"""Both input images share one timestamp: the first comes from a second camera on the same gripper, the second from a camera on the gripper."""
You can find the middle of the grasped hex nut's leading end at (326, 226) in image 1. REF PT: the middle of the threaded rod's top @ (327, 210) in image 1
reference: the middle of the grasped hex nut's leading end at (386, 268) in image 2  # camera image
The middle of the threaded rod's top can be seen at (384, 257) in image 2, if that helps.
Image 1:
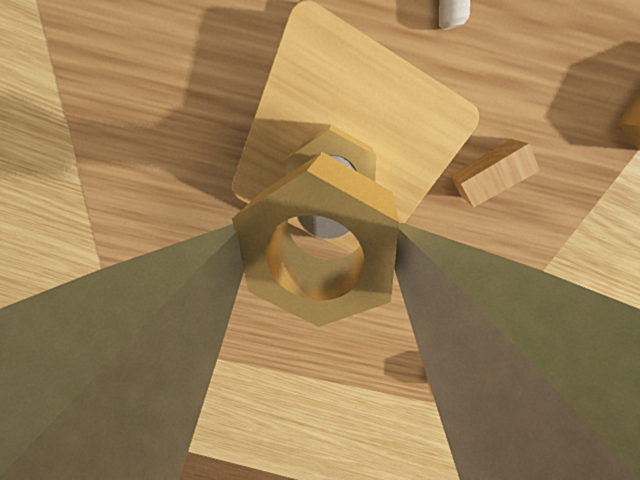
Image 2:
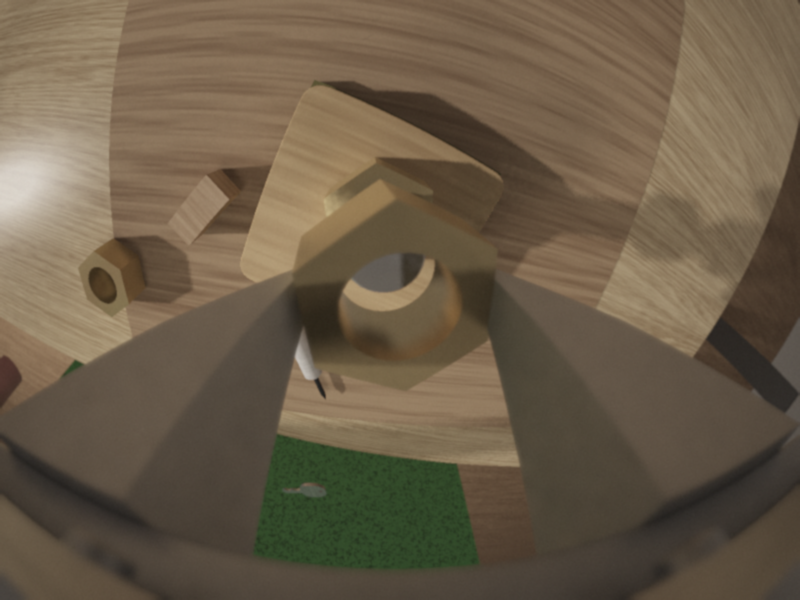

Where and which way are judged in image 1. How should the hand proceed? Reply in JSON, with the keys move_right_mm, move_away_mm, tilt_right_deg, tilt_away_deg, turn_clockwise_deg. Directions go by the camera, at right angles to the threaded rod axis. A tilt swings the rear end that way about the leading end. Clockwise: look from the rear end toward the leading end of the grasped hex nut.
{"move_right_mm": -0.1, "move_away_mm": -1.2, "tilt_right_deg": 6, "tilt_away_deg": -1, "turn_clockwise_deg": 0}
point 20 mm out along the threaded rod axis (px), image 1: (324, 238)
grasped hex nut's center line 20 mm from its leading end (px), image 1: (314, 260)
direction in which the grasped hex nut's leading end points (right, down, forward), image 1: [0.17, -0.49, 0.86]
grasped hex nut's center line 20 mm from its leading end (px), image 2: (401, 310)
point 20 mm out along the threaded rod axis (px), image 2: (388, 292)
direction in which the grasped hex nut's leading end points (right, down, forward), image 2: [-0.17, -0.48, 0.86]
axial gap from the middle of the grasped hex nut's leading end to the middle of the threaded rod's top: 0.010 m
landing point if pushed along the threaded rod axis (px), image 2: (384, 253)
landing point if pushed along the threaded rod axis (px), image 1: (327, 213)
